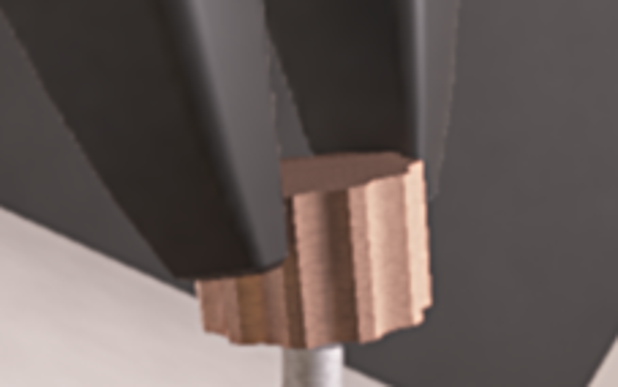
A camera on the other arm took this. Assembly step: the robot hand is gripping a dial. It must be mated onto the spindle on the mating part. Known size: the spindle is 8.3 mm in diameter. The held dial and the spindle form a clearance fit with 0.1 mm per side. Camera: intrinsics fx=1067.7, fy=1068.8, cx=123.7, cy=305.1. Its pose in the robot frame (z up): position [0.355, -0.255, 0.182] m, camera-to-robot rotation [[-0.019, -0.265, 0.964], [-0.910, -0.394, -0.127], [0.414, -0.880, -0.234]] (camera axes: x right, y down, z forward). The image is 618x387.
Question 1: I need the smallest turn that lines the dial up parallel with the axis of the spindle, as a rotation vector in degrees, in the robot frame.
[7, 6, -3]

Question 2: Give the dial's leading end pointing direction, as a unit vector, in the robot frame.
[0.00, -0.53, -0.85]

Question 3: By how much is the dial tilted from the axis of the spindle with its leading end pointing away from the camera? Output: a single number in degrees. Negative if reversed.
8

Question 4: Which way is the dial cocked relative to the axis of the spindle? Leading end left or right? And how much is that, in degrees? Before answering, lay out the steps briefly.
Leading end at (312, 311)
10 mm back along its center line: (306, 241)
If it were straight, that would be at (313, 239)
The difference has a component of 7.2 px left
At about 7.43 px/mm, that's 7.2 / 7.43 = 1.0 mm
Its rear end leans asin(1.0 / 10) = 6° that way, so its leading end points right
=> Right, 6°

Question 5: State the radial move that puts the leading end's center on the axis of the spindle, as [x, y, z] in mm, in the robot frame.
[0.1, 0.1, 0.0]

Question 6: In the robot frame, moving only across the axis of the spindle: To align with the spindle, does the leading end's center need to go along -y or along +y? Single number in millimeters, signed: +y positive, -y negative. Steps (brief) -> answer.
Move right ≈ -0.1 mm, along [-0.19, -0.88, 0.44]
Move farther from the camera ≈ 0.1 mm, along [0.98, -0.22, -0.02]
y: -0.1 × -0.88 + 0.1 × -0.22 = 0.1 mm
=> 0.1

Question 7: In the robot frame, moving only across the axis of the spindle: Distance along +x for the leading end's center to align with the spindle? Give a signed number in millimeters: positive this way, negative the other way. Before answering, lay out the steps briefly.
Move right ≈ -0.1 mm, along [-0.19, -0.88, 0.44]
Move farther from the camera ≈ 0.1 mm, along [0.98, -0.22, -0.02]
x: -0.1 × -0.19 + 0.1 × 0.98 = 0.1 mm
=> 0.1
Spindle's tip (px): (311, 345)
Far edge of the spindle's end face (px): (311, 339)
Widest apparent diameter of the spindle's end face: 60 px
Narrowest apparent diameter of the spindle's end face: 11 px
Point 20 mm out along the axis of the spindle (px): (313, 201)
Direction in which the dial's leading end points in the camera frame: [0.13, 0.95, 0.27]
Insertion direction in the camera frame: [0.01, 0.99, 0.16]
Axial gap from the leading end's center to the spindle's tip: 4.7 mm
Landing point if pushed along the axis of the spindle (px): (312, 345)
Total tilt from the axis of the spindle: 9°
